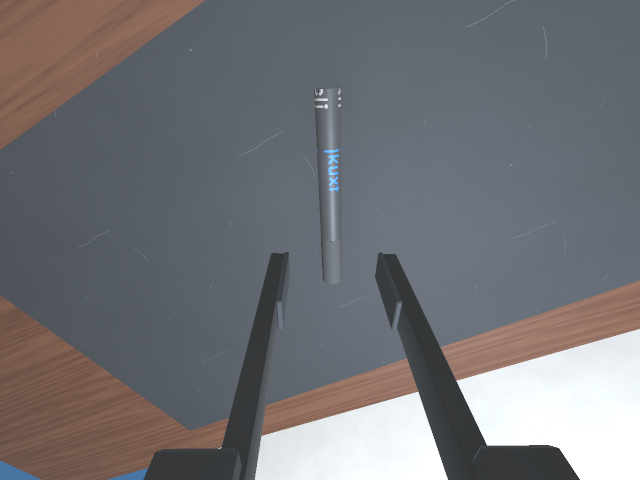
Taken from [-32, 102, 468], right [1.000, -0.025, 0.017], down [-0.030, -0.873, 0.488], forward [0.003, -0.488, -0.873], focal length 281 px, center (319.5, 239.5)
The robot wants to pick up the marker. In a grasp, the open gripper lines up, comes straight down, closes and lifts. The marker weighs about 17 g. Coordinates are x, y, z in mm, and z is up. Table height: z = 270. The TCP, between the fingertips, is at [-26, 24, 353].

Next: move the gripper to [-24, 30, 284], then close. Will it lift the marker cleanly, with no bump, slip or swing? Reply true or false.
false

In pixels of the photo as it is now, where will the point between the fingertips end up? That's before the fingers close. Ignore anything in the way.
[329, 201]

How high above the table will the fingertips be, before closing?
14 mm

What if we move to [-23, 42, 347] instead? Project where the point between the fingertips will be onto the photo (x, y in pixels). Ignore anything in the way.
[337, 225]

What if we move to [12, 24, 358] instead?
[414, 268]

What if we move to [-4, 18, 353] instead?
[376, 273]

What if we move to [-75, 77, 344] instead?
[217, 153]

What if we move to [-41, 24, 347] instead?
[303, 258]

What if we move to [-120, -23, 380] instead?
[144, 379]

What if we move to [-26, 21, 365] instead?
[334, 284]

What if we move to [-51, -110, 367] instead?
[297, 441]
